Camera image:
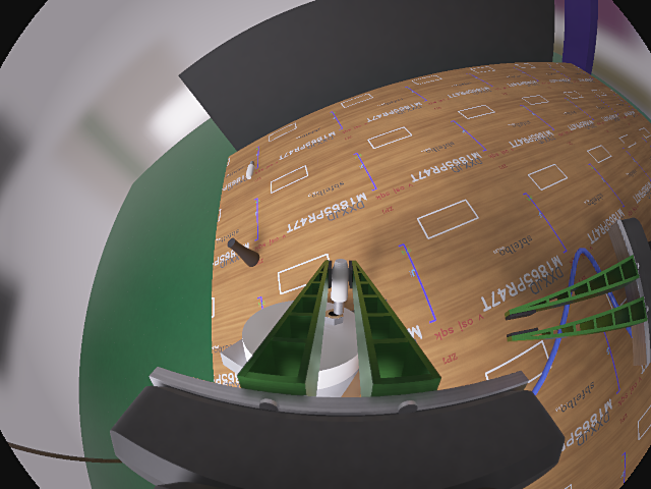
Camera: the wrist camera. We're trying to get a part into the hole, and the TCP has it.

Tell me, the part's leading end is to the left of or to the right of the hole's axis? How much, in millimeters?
right, 3.8 mm
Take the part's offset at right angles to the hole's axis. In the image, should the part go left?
Yes
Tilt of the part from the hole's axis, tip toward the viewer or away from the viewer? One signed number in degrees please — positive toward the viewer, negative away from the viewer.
-5
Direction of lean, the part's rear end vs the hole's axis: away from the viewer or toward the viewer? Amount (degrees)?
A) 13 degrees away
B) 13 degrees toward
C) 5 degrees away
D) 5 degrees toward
D
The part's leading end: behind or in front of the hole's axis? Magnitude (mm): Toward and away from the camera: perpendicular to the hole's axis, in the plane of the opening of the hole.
in front, 1.4 mm
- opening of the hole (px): [333, 313]
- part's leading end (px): [338, 312]
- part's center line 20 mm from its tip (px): [339, 291]
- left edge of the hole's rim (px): [328, 313]
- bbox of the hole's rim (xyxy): [328, 311, 339, 316]
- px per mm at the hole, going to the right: 1.3
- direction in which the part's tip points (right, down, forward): [-0.02, 0.94, 0.33]
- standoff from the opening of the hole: 1.8 mm
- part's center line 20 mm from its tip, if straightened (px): [339, 290]
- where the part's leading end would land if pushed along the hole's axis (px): [338, 314]
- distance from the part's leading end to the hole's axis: 4.1 mm
